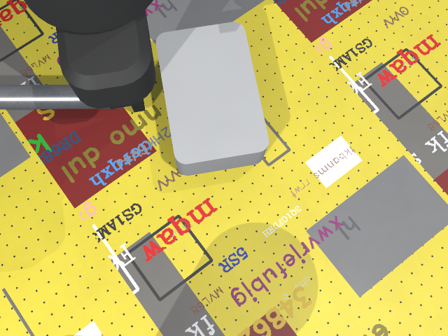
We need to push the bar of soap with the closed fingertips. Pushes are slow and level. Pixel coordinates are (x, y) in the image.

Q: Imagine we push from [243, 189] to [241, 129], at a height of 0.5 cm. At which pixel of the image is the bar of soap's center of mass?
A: [210, 99]

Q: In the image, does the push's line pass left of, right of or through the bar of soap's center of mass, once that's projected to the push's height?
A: Right of it

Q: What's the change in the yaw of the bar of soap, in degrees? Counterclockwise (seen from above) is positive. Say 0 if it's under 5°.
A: 12
